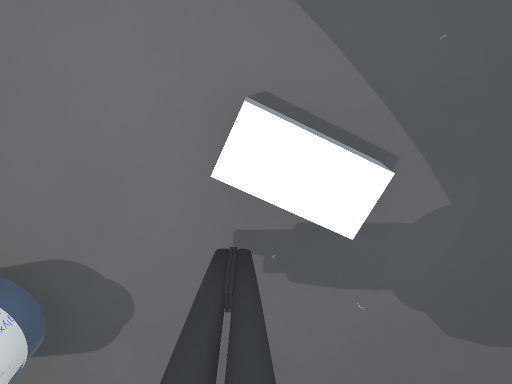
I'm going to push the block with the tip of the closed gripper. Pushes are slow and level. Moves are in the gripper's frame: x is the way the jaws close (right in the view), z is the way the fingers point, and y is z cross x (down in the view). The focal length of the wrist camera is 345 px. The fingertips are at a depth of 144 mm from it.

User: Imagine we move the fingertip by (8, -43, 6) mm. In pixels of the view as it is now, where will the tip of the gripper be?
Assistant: (253, 154)

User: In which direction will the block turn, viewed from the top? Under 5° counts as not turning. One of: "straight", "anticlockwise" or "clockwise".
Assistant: clockwise
